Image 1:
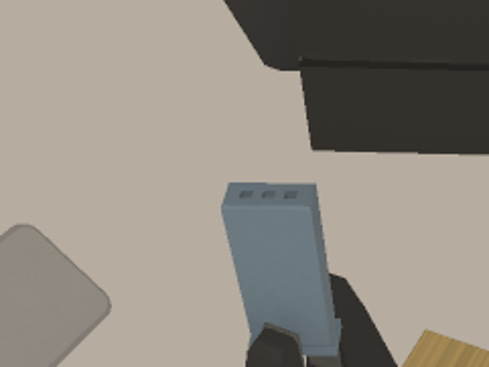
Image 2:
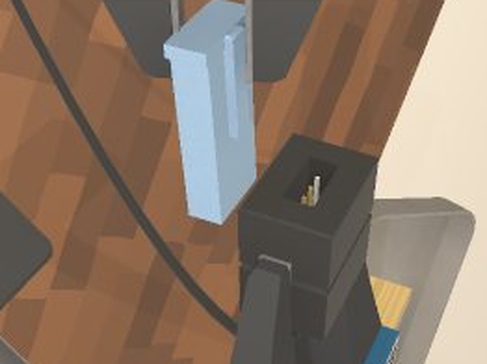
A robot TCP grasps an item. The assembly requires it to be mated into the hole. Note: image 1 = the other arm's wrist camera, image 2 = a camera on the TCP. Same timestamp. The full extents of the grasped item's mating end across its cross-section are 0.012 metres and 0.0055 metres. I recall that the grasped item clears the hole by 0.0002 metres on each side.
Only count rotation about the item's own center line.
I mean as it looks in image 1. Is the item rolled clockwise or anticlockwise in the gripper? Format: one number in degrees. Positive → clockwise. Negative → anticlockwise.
-23.0
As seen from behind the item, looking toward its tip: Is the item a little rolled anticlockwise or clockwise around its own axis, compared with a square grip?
clockwise
